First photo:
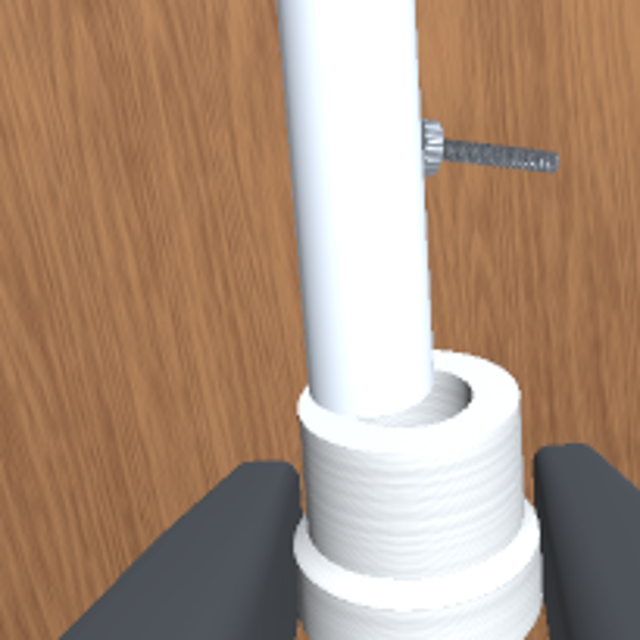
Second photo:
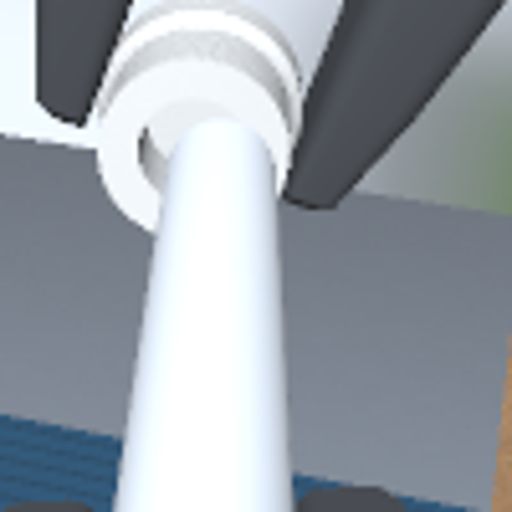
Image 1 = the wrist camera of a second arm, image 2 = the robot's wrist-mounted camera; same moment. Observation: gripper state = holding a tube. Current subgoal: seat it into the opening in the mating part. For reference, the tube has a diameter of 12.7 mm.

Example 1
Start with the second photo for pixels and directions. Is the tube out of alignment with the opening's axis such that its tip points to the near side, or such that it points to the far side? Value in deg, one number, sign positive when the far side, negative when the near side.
+5

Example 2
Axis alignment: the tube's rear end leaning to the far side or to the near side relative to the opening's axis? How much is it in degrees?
5° to the near side

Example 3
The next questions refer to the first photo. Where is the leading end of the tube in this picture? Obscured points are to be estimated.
(371, 382)

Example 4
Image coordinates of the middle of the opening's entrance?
(408, 396)

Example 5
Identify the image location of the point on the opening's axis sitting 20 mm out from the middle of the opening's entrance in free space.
(397, 205)

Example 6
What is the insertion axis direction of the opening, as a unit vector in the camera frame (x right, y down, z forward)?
[0.05, 0.98, 0.18]

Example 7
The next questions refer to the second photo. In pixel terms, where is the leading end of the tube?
(220, 174)

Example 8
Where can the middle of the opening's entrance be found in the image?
(193, 151)

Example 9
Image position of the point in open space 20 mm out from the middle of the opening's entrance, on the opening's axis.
(183, 219)

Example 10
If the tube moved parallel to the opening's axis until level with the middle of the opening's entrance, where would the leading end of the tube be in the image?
(221, 170)

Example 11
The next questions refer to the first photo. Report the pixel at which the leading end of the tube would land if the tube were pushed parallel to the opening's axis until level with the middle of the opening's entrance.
(372, 393)
